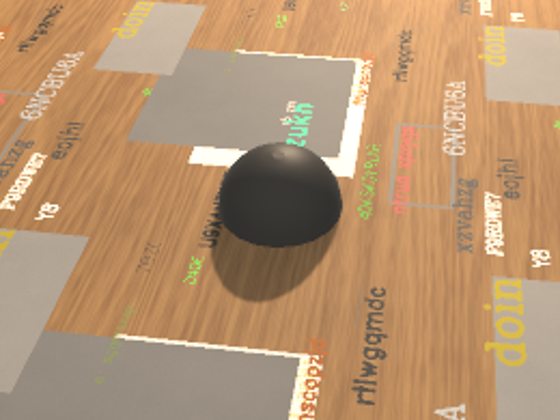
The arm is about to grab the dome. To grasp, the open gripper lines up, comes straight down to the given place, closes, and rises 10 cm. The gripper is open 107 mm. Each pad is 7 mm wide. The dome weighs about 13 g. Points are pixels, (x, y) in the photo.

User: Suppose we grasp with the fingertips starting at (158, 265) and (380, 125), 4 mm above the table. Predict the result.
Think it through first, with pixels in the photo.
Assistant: Way in: clear.
The fingers overlap it by 17 mm from their tips.
Width at the pads: 41 mm
Once gripped, the pads press on it about 15° from head-on.
Weight: about 13 g
Center of mass: (279, 186), 3 mm horizontally from the middle of where it's gripped
The pads can hold that.
Answer: It's held firmly, and lifts cleanly.
